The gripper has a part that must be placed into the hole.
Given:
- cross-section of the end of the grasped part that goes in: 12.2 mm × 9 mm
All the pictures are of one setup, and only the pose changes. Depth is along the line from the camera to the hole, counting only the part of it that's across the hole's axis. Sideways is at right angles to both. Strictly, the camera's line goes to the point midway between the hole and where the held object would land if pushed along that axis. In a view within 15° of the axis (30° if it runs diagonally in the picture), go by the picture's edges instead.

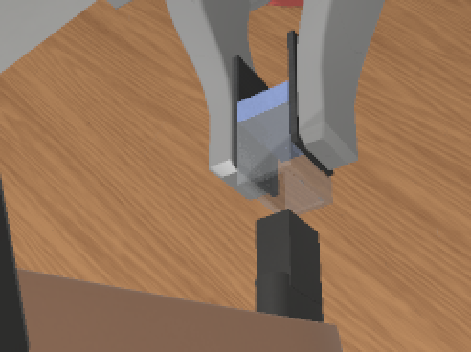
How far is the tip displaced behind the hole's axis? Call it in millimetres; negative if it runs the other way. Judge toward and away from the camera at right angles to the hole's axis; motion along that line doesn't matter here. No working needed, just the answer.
0.0
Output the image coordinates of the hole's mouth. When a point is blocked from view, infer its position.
(287, 194)
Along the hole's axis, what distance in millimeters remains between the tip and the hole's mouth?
8.8 mm

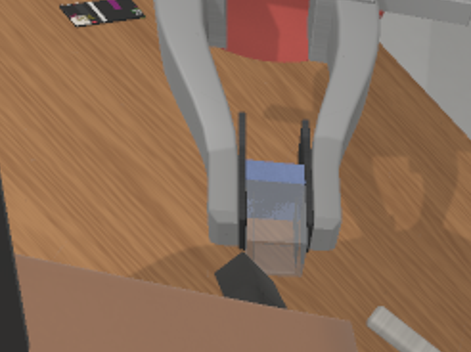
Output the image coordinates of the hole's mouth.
(275, 259)
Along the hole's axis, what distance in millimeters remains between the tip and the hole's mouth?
5.0 mm

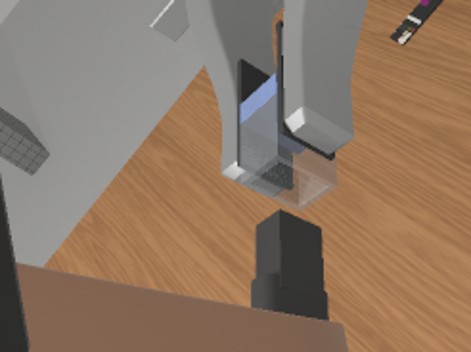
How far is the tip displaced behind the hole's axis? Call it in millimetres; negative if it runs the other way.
-0.1
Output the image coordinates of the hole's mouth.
(289, 185)
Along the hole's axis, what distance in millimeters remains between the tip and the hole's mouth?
11.4 mm

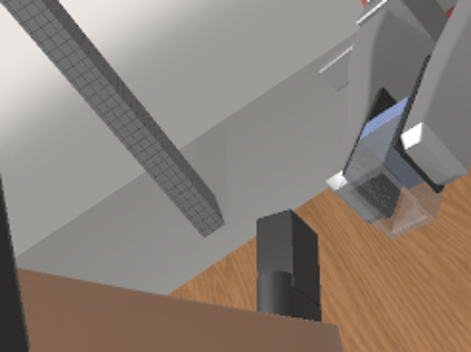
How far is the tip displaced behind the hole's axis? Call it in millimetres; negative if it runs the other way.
16.9
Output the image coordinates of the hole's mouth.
(386, 205)
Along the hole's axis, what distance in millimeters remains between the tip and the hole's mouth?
3.6 mm

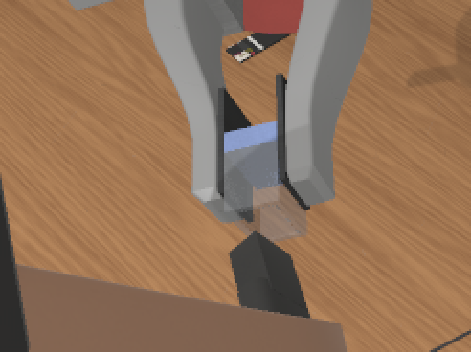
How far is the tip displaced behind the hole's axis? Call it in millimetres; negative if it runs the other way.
-3.8
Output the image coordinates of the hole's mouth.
(267, 224)
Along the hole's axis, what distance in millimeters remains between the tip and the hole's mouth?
10.6 mm

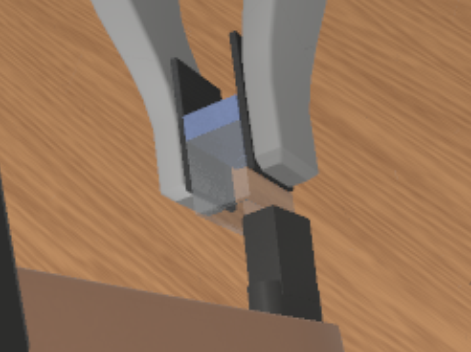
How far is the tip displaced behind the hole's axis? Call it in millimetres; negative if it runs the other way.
-5.4
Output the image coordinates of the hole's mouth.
(247, 217)
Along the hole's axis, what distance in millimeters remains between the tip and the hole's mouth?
2.8 mm

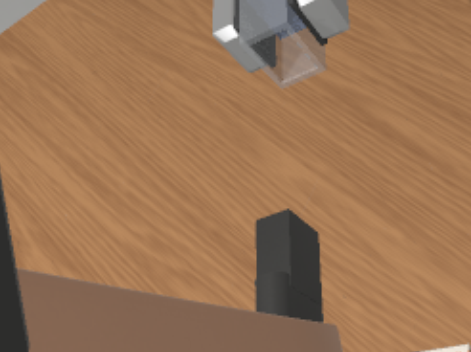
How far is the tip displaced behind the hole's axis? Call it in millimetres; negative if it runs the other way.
-0.2
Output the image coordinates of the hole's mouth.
(284, 57)
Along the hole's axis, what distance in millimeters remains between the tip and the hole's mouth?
51.4 mm

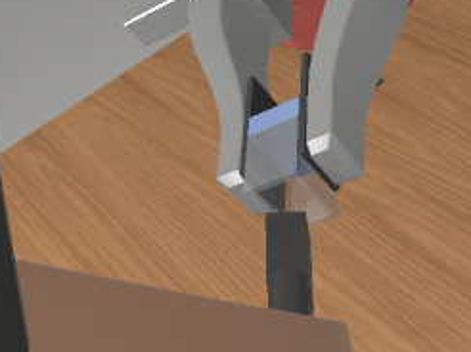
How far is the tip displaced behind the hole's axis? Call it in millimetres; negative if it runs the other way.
0.0
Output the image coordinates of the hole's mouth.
(291, 205)
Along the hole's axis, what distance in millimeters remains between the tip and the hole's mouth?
6.1 mm
